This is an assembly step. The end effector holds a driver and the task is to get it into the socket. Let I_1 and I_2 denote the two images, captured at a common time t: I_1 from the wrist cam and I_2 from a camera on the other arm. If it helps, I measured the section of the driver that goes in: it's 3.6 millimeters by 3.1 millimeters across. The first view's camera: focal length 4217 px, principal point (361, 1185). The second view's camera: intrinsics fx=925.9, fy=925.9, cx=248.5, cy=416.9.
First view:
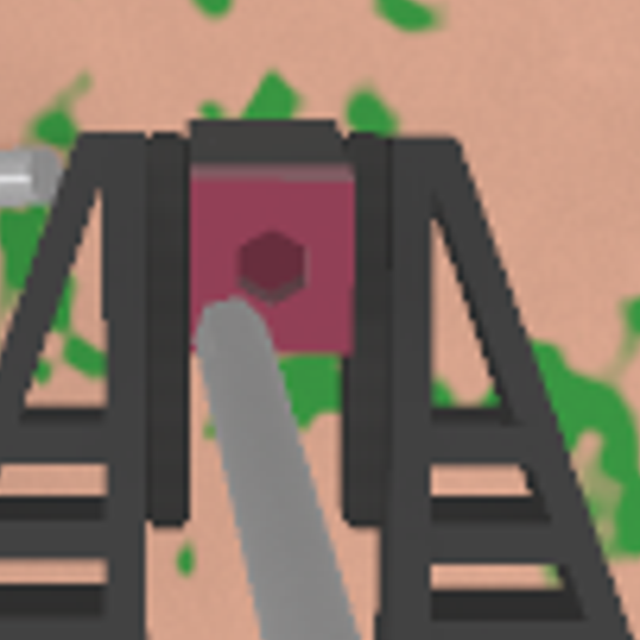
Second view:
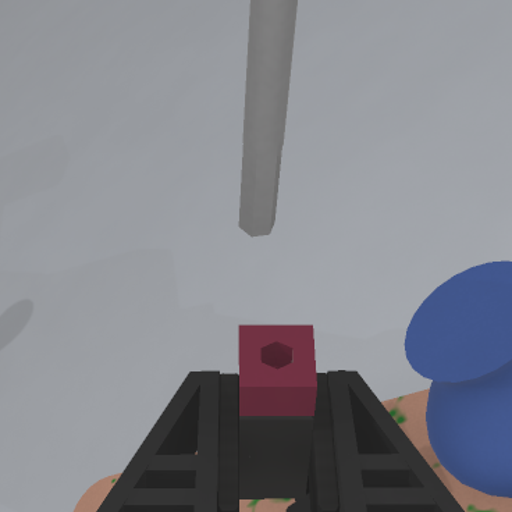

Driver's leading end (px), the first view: (229, 330)
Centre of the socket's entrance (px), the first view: (272, 267)
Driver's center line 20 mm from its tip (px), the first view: (256, 433)
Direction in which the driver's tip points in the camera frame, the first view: [-0.09, -0.41, 0.91]
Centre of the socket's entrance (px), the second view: (277, 355)
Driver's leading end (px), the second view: (256, 226)
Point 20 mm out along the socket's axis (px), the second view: (283, 217)
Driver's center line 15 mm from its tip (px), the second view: (267, 91)
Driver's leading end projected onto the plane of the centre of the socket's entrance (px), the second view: (254, 354)
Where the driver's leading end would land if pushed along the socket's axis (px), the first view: (223, 264)

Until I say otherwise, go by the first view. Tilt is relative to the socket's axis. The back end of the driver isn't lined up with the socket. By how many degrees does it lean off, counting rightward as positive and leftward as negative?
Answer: +2°

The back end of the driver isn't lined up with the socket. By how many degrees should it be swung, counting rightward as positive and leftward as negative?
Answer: -2°

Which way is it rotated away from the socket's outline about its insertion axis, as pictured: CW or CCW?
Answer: CW

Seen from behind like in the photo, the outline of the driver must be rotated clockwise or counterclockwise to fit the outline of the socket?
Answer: counterclockwise

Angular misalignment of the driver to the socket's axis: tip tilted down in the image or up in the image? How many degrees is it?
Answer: 2° up

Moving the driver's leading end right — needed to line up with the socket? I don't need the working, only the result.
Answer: Yes

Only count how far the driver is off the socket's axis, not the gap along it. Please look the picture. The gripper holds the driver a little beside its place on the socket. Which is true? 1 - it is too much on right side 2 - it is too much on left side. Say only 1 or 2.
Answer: 2

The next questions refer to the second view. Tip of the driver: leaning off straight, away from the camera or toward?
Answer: Away

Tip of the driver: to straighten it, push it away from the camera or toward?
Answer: Toward
